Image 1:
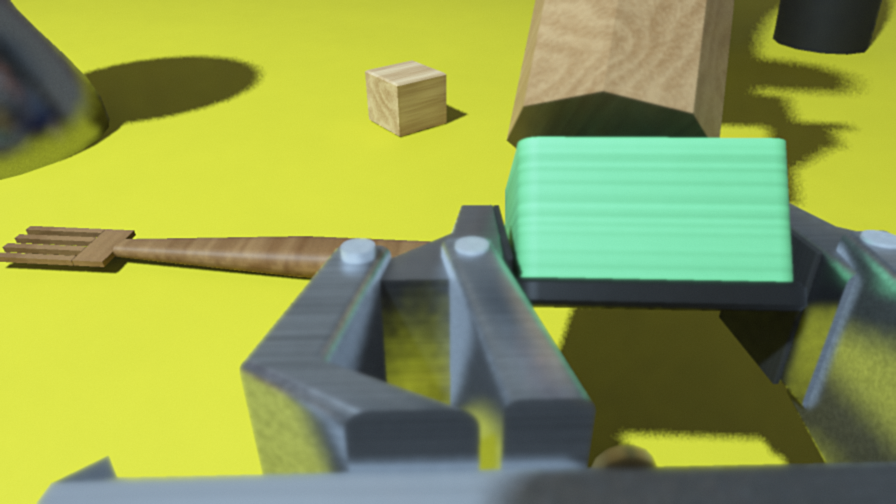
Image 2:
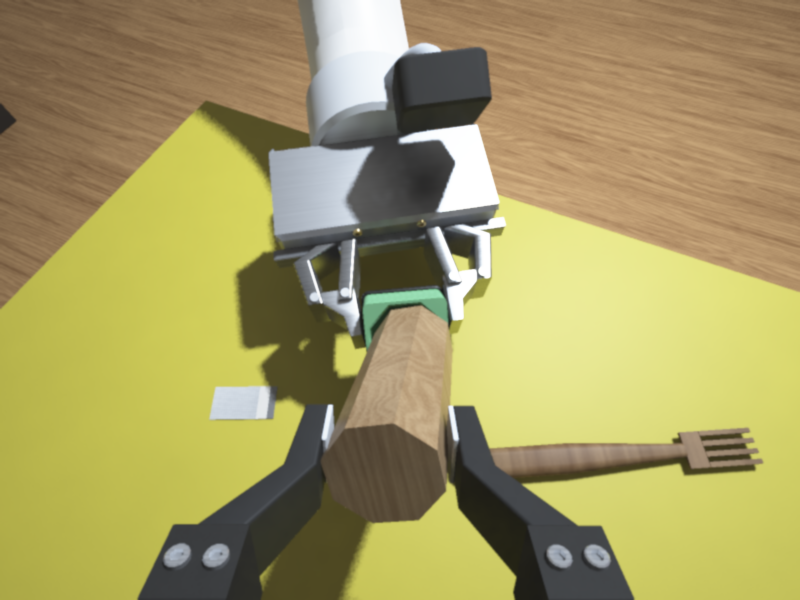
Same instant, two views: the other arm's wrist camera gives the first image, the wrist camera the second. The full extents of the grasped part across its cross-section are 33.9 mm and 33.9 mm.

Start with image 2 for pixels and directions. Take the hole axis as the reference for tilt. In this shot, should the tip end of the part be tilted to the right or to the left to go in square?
It should be tilted to the left.
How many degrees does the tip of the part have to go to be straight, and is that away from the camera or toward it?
6°, away from the camera
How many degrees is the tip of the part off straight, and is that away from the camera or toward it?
6°, toward the camera
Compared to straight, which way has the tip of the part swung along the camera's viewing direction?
Toward the camera
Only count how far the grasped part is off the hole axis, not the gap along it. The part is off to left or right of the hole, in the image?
Right
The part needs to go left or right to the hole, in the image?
Left
